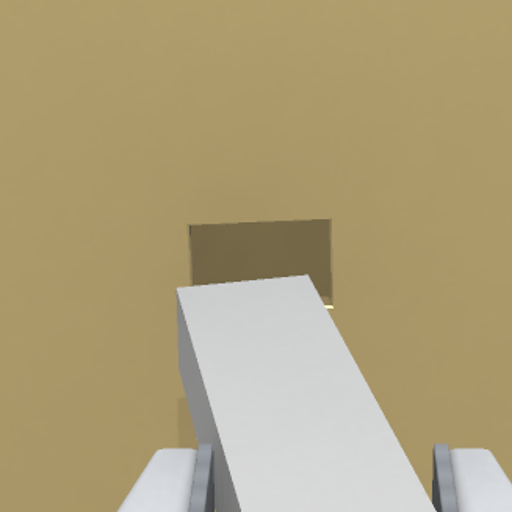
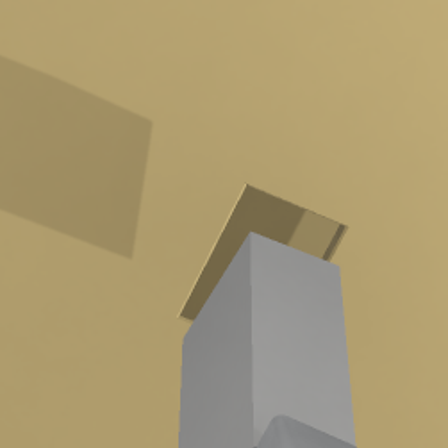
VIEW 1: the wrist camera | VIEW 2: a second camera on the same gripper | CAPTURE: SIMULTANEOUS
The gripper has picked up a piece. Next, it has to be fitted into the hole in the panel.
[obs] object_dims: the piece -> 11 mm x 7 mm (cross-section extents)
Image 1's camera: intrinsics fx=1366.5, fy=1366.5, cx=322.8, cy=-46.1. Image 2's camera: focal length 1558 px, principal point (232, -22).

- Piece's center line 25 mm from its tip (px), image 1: (305, 479)
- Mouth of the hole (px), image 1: (261, 267)

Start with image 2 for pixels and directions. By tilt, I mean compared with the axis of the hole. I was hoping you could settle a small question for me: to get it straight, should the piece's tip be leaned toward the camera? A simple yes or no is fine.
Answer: No

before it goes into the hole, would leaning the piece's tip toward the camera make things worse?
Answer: yes
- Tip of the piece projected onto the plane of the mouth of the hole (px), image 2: (258, 251)
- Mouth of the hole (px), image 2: (261, 272)
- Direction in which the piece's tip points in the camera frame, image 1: [-0.22, -0.15, 0.96]
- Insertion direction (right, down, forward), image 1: [-0.05, -0.24, 0.97]
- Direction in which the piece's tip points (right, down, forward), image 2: [0.00, -0.49, 0.87]
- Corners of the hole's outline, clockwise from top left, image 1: (189, 226), (329, 220), (331, 306), (193, 312)

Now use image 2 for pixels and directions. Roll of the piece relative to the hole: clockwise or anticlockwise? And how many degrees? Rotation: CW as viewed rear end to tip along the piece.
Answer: Clockwise, 1°
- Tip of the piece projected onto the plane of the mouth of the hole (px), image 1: (244, 278)

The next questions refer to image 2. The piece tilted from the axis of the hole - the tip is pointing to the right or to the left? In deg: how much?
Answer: 0°

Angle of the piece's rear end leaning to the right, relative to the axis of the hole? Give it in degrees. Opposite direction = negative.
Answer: 0
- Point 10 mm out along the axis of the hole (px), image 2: (264, 343)
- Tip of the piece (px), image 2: (259, 303)
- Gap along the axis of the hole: 7.6 mm

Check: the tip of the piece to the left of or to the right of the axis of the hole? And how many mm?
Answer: Left, 0.2 mm

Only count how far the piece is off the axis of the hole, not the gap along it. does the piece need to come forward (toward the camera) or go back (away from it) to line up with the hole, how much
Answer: back, 1.8 mm

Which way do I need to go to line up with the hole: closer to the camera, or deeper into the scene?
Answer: Deeper into the scene.
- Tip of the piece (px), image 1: (243, 321)
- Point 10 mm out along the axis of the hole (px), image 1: (261, 324)

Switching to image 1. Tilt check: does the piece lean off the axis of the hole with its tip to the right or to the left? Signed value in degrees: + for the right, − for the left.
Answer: -10

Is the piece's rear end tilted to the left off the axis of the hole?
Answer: No
